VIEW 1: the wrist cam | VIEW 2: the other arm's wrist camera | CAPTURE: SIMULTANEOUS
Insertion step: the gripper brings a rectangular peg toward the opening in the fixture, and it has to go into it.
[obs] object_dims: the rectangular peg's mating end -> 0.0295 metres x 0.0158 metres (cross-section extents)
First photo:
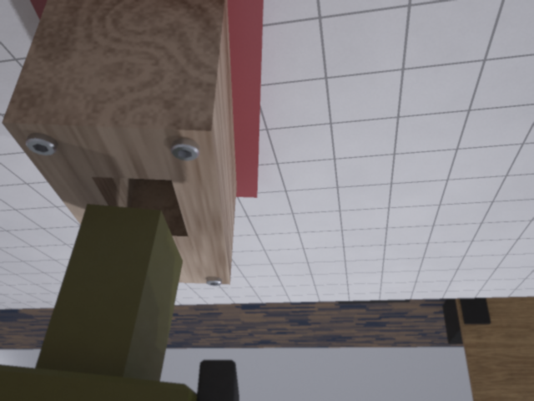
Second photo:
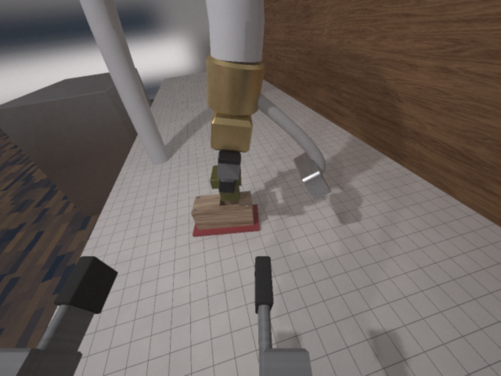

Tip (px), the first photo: x=140, y=235
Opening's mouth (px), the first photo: x=145, y=210
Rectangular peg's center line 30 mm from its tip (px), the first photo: x=108, y=368
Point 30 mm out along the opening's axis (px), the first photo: x=125, y=330
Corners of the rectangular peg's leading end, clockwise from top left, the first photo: x=87, y=203, x=161, y=210, x=183, y=261, x=124, y=255
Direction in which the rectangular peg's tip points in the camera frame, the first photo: [0.10, -0.88, 0.47]
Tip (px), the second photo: x=231, y=197
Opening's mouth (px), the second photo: x=229, y=201
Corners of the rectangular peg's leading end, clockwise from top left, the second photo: x=222, y=195, x=240, y=193, x=240, y=199, x=221, y=201
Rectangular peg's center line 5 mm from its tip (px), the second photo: x=230, y=194
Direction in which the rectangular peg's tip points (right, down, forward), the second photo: [0.10, 0.80, 0.59]
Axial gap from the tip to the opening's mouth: 0.9 cm
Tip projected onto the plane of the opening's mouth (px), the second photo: x=232, y=201
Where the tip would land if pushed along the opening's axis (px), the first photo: x=146, y=203
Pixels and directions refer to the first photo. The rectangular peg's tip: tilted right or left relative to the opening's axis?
Right
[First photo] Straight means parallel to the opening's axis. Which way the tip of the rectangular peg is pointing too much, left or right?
It points too much to the right.
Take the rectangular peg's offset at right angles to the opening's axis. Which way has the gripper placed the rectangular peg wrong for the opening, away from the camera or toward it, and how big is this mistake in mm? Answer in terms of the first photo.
Toward the camera, 4 mm.
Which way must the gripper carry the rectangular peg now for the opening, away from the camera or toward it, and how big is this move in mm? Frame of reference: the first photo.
Away from the camera, 4 mm.
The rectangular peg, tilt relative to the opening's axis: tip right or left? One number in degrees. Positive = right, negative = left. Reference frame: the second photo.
-1.0
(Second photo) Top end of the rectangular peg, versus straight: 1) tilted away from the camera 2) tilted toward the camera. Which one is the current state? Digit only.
1
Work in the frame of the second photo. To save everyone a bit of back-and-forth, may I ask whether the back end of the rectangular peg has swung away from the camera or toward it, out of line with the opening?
Away
